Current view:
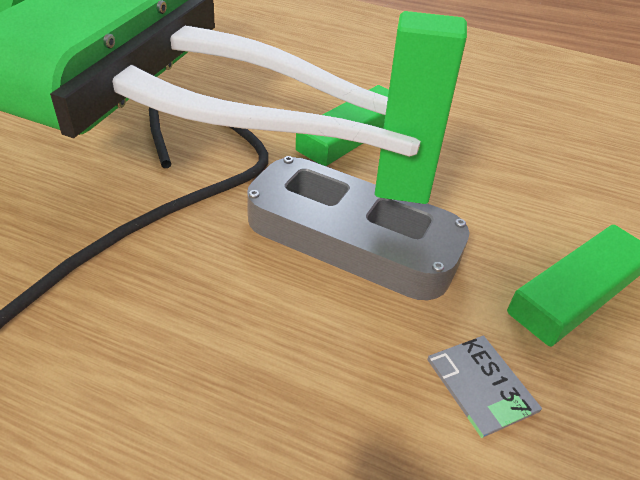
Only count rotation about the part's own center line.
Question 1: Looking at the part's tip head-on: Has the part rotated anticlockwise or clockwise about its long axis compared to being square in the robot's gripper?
Clockwise
